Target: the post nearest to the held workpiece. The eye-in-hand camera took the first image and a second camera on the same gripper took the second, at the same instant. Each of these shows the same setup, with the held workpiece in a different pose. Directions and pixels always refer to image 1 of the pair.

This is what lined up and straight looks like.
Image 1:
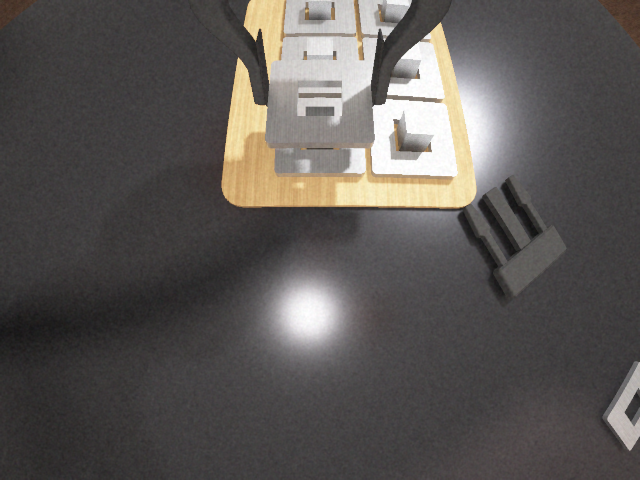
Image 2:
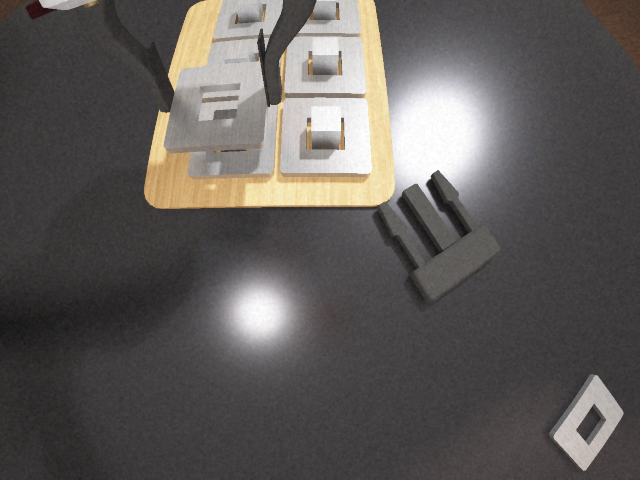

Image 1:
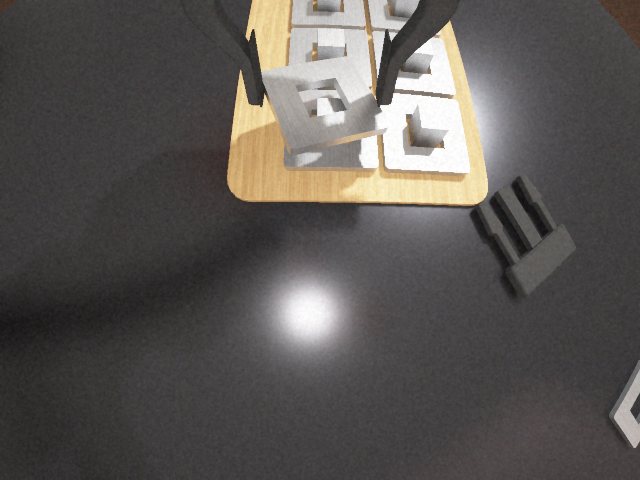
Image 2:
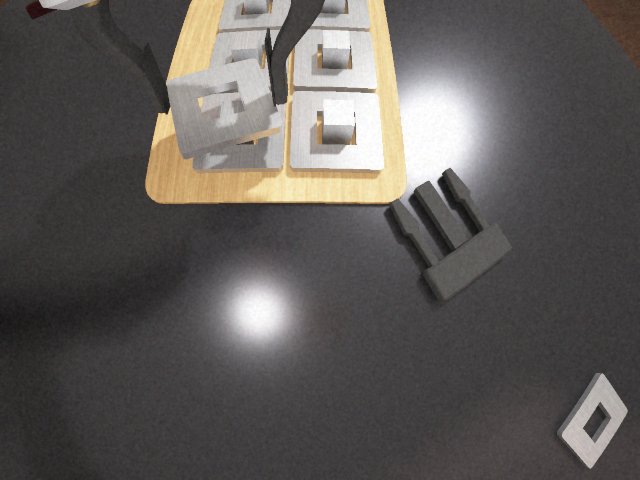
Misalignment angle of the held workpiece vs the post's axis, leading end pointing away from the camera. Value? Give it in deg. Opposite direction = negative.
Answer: -6.2
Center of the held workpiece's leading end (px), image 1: (321, 104)
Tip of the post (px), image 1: (332, 110)
